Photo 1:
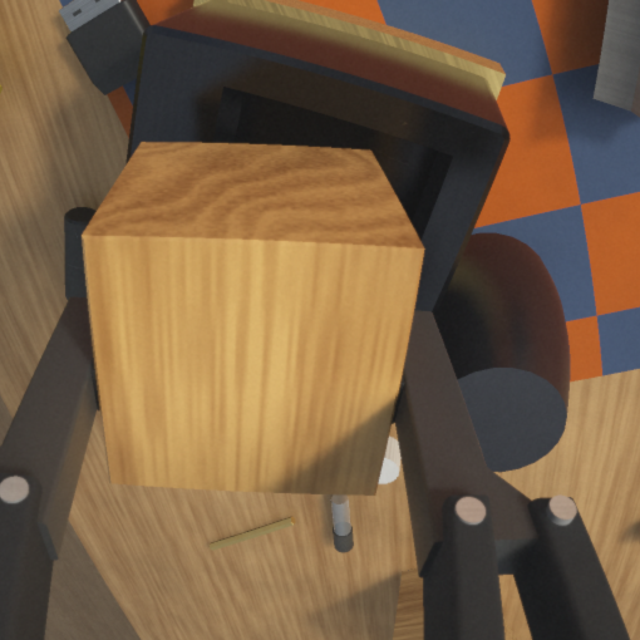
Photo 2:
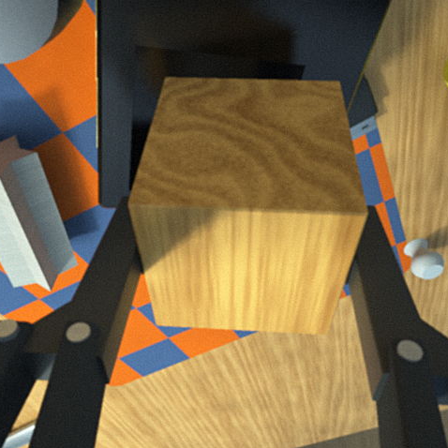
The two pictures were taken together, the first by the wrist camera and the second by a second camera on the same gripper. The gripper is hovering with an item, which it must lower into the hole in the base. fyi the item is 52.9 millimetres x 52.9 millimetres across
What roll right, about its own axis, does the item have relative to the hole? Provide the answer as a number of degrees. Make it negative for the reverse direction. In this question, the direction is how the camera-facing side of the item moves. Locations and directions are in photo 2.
-11
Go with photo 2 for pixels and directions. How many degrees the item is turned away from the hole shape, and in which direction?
11° counterclockwise
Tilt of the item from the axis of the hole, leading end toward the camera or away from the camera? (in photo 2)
toward
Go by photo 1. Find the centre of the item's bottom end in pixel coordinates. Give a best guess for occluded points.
[252, 248]
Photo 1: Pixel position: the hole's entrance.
[309, 220]
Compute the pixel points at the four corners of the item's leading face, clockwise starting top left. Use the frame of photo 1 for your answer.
[141, 141], [370, 149], [348, 343], [150, 335]
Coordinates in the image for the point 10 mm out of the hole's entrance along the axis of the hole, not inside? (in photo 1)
[303, 237]
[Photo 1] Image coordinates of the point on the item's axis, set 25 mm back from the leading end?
[251, 296]
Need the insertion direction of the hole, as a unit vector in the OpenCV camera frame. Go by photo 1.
[0.28, -0.58, 0.77]
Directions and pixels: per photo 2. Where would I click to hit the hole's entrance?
[210, 132]
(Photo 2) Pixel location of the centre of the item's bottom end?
[248, 148]
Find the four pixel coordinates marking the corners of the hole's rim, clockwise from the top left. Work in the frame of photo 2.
[135, 45], [305, 65], [266, 197], [128, 190]
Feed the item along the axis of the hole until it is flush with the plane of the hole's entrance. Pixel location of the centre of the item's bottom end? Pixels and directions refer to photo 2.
[240, 125]
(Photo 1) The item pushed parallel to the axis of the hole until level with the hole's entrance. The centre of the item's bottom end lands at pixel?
[266, 220]
